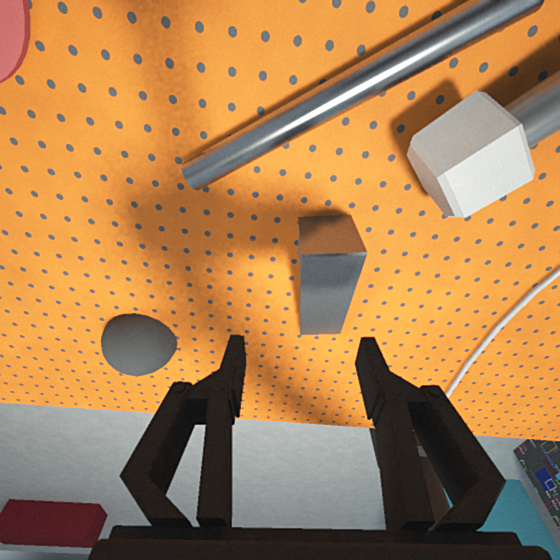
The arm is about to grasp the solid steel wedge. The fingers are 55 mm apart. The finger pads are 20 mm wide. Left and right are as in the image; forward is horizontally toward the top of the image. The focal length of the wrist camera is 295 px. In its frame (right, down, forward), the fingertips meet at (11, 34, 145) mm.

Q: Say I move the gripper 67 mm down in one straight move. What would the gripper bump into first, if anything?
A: The solid steel wedge

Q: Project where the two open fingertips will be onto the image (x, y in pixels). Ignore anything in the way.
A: (256, 271) and (337, 272)

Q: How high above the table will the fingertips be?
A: 23 mm
